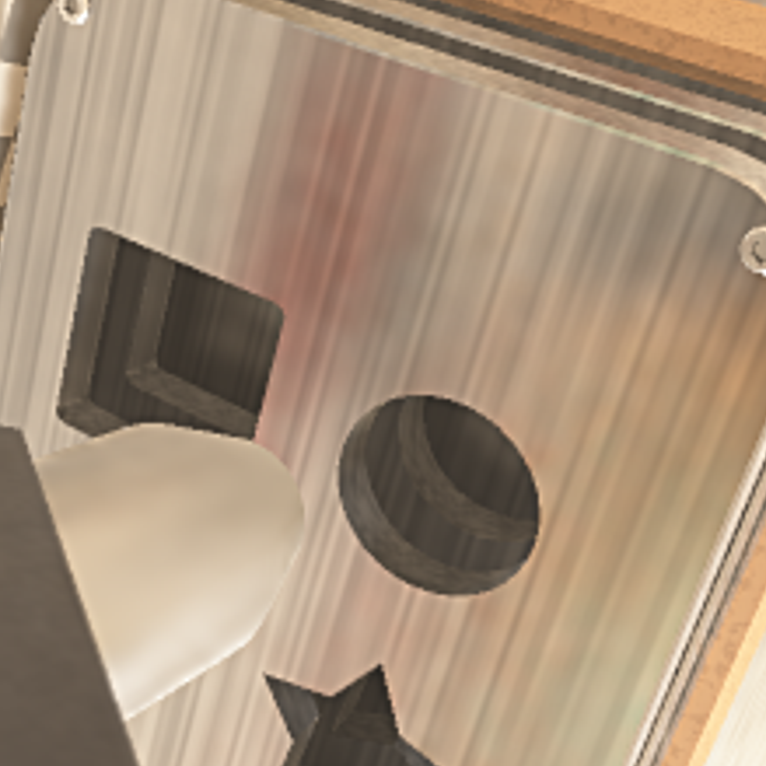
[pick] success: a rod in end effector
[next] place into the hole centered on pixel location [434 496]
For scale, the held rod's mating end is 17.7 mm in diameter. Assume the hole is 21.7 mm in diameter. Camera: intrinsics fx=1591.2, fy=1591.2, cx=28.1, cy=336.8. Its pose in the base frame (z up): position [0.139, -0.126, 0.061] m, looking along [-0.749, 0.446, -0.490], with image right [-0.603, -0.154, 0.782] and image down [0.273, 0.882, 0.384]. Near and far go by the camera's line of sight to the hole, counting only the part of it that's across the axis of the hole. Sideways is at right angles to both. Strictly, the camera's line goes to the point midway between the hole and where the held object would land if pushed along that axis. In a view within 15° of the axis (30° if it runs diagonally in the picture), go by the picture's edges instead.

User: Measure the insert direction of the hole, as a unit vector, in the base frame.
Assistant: [-1.00, 0.00, 0.00]
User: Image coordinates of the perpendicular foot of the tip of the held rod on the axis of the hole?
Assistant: (209, 687)
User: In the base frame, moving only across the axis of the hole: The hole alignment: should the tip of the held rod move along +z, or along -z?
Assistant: +z
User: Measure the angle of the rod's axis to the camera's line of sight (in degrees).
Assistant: 31.8 deg
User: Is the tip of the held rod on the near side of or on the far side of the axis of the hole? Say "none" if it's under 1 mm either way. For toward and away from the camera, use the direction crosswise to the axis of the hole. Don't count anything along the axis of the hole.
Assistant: near side
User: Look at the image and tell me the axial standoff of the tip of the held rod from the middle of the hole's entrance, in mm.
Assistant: 44.2 mm
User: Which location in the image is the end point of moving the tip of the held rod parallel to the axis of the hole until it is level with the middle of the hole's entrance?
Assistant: (465, 350)
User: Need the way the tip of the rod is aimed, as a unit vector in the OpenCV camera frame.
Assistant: [0.58, -0.14, 0.80]
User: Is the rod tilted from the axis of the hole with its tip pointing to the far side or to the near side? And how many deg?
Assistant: far side, 7.0 deg
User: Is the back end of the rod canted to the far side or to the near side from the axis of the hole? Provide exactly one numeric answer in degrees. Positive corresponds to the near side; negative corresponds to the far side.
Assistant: +7.0
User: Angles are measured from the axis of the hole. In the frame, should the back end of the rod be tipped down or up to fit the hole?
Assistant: down
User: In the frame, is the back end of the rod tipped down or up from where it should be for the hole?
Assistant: up
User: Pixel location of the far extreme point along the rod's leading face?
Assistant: (186, 550)
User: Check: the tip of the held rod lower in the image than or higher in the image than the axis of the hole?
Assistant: higher
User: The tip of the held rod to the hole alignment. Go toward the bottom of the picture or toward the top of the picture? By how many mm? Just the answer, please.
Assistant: down, 9.4 mm
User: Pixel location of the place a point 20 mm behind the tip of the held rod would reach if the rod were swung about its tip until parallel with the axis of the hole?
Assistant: (85, 617)
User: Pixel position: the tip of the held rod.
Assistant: (236, 511)
